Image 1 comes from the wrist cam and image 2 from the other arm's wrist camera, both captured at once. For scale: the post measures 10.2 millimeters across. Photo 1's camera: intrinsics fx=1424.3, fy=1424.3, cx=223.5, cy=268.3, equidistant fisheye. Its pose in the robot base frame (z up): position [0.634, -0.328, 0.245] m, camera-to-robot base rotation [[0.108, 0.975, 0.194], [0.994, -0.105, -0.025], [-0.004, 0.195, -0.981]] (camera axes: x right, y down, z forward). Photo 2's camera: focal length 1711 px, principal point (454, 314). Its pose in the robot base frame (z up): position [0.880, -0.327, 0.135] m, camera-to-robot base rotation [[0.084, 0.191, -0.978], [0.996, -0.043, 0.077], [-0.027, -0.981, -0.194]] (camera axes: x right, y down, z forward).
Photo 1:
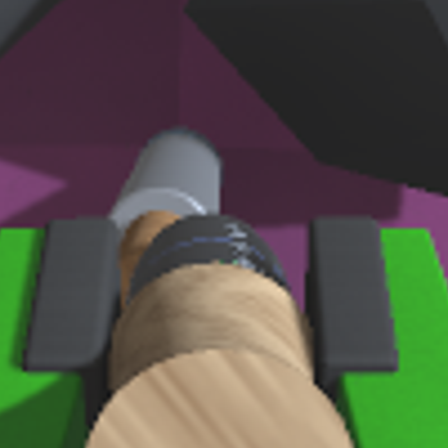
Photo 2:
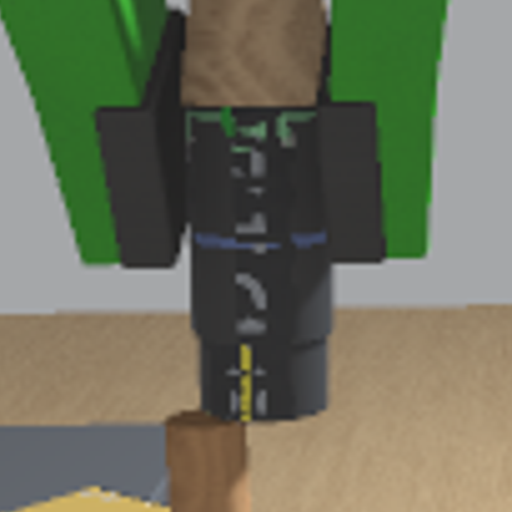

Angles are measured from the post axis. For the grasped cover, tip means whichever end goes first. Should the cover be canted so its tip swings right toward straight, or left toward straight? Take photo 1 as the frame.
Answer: Right

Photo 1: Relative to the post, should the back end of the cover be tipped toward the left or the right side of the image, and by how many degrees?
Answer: Toward the left side, 1.6 degrees

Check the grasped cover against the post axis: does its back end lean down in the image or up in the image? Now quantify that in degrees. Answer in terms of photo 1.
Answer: 0.0°

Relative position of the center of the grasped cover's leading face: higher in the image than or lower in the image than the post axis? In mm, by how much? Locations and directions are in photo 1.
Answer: 1.9 mm higher

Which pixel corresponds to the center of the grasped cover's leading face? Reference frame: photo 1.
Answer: (207, 281)

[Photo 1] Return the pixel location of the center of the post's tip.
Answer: (145, 295)

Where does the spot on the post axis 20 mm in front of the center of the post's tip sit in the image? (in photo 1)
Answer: (134, 336)

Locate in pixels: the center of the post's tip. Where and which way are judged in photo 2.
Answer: (205, 418)

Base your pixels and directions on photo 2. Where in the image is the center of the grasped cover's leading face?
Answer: (265, 406)

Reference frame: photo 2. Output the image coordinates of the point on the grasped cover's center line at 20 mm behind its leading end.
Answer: (261, 249)

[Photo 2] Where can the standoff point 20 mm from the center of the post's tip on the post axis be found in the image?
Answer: (196, 260)

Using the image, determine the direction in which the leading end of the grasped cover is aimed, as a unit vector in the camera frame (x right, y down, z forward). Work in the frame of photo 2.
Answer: [0.00, 0.98, 0.19]

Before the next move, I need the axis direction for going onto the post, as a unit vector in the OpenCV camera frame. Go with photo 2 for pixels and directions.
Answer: [0.03, 0.98, 0.19]

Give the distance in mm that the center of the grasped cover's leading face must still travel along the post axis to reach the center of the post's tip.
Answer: 0.8 mm

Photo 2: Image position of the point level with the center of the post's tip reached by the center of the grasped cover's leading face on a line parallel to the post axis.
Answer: (265, 413)

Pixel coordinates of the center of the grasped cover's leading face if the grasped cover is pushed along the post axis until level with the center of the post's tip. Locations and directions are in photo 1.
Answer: (207, 279)

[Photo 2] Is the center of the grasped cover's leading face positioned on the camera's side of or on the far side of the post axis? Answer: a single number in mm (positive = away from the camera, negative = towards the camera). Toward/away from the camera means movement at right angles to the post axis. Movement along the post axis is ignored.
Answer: 0.7

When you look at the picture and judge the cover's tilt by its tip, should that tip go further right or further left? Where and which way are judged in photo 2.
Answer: The tip should go further right.

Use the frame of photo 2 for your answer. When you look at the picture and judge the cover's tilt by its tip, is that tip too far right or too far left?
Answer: The tip is too far left.
